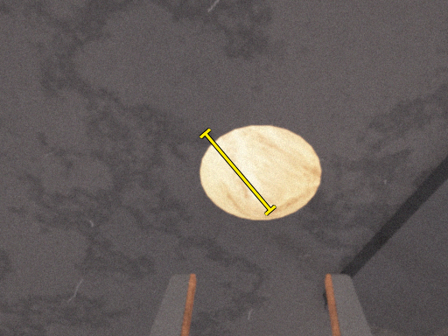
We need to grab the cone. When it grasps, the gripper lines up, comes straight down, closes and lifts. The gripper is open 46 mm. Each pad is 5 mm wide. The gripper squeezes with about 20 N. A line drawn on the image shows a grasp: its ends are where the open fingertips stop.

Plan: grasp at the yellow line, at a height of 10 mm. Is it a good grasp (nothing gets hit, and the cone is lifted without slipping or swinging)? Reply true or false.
false
